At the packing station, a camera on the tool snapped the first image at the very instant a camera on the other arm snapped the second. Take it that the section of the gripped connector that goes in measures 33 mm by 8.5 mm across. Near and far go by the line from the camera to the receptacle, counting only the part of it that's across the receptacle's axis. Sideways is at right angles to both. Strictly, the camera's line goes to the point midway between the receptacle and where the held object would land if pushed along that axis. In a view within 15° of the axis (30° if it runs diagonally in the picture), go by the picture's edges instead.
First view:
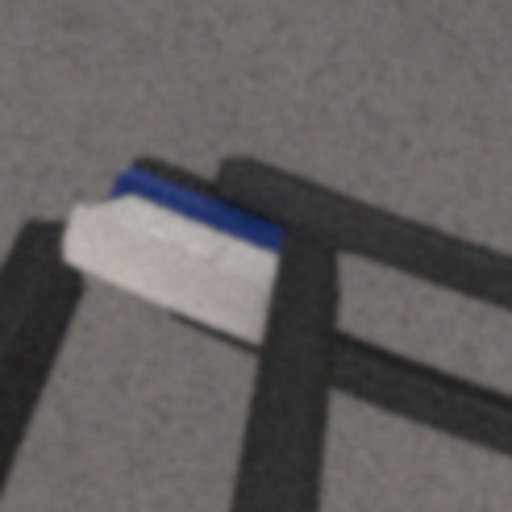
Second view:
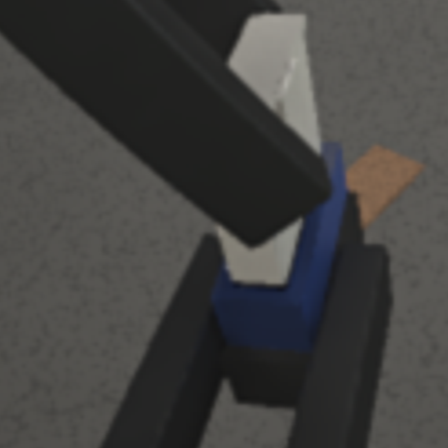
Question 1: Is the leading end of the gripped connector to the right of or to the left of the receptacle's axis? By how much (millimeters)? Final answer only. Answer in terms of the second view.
Right, 0.1 mm
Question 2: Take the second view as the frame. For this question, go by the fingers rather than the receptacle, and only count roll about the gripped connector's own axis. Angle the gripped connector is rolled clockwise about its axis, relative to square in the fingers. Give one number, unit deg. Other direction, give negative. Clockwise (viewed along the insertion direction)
20.9
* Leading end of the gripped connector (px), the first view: (206, 252)
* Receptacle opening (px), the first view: (201, 250)
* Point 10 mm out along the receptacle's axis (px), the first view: (188, 258)
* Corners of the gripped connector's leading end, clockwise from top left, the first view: (129, 194), (303, 265), (286, 308), (113, 237)
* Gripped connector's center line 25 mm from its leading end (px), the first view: (171, 274)
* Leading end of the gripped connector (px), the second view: (279, 209)
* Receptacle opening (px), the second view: (280, 214)
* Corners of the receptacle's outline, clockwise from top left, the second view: (275, 149), (323, 151), (287, 291), (230, 286)
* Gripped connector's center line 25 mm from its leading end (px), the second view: (253, 85)
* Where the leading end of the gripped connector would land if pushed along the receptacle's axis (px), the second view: (282, 220)
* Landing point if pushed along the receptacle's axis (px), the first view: (209, 250)
